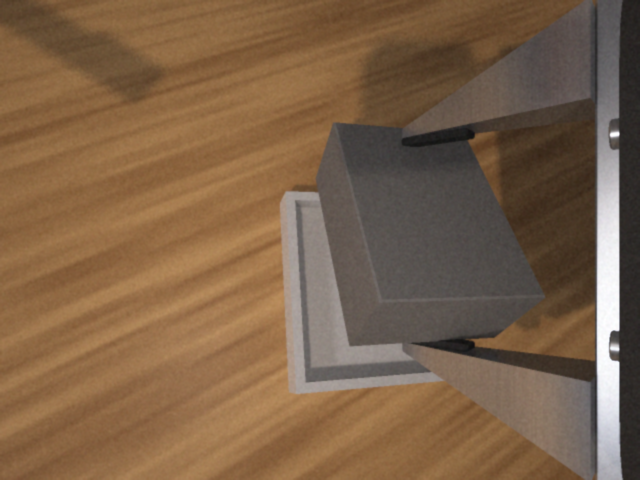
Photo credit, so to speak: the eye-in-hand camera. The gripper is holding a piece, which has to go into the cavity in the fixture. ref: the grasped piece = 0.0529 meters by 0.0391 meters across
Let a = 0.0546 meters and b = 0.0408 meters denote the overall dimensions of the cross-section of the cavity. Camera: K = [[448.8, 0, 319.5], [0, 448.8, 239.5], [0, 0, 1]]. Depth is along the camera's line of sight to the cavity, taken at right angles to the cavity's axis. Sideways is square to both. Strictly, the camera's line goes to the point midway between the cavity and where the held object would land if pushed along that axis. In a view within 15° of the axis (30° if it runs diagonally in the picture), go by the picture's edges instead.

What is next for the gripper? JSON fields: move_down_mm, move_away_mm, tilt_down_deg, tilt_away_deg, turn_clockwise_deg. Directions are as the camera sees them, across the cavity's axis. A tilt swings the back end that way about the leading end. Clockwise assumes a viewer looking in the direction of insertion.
{"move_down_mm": 3.5, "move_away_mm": -5.7, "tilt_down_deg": 18, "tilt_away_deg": -10, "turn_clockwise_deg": 0}
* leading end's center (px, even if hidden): [397, 252]
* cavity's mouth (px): [364, 284]
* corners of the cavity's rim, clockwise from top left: [295, 200], [413, 203], [435, 371], [305, 382]
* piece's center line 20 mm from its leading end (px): [427, 206]
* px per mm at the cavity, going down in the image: 3.3
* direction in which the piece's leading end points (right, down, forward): [-0.23, 0.59, 0.78]
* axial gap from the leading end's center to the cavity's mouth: 18.1 mm
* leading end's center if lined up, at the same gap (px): [387, 273]
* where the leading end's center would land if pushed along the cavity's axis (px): [373, 266]
